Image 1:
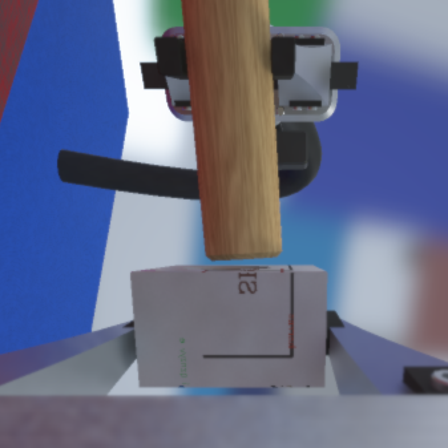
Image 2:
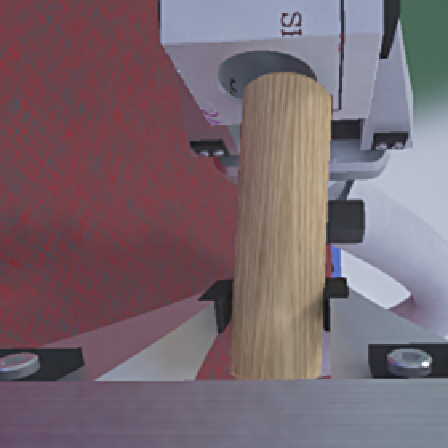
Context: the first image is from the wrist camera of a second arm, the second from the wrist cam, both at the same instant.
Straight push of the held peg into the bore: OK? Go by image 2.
No. Swing the held peg's back end 3 degrees right, pivoting on its leading end. Move the held peg 7 mm left. Then push it straight in.
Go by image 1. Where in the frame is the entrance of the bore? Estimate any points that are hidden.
x=227, y=267
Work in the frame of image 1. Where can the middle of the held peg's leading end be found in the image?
x=244, y=258
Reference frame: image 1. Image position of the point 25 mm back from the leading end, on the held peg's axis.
x=239, y=189
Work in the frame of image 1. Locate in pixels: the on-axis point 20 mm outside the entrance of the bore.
x=225, y=213
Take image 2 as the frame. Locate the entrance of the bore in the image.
x=266, y=83
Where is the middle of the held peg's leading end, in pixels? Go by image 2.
x=287, y=94
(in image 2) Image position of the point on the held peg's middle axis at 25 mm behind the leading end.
x=284, y=170
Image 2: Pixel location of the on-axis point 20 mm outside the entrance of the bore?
x=266, y=144
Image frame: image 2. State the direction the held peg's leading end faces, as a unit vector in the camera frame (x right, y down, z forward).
[0.04, -1.00, 0.05]
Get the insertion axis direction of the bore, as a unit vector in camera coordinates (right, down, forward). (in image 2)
[-0.01, -1.00, 0.05]
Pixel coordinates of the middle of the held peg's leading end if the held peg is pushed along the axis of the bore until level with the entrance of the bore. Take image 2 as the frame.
x=287, y=84
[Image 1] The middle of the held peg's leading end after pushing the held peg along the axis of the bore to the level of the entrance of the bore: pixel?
x=244, y=267
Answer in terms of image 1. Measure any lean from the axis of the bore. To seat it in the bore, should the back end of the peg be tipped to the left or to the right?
right
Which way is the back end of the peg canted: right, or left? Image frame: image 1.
It's canted left.
